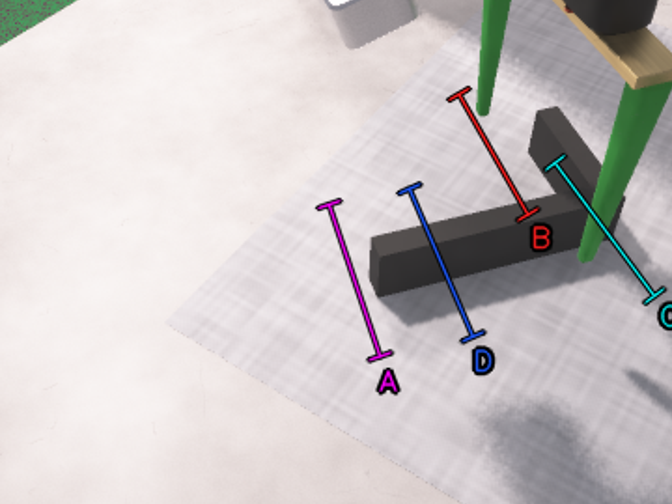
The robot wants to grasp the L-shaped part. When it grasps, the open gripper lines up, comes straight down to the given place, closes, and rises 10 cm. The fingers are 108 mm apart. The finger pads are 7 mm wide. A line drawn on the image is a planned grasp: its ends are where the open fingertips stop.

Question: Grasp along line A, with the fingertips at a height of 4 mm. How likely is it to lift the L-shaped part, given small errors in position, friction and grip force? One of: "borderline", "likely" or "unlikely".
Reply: unlikely
